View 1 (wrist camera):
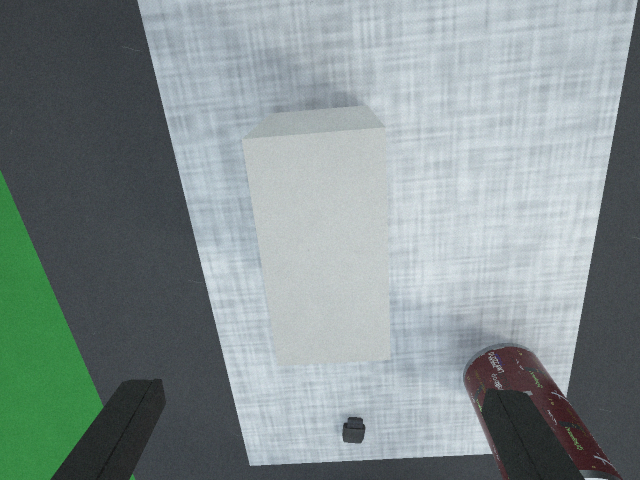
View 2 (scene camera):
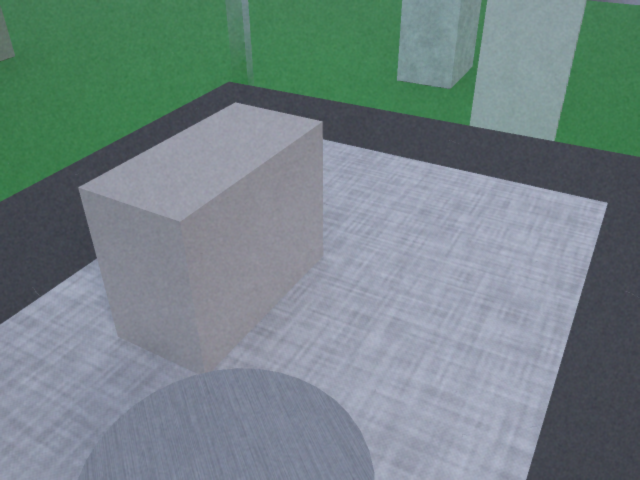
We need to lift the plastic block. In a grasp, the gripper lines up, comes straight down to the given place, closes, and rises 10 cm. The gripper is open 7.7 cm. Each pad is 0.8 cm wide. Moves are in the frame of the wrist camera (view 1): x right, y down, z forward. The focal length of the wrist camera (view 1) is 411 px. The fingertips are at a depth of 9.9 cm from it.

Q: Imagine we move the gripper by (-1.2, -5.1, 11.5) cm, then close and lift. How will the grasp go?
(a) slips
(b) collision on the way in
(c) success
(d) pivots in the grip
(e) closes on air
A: b
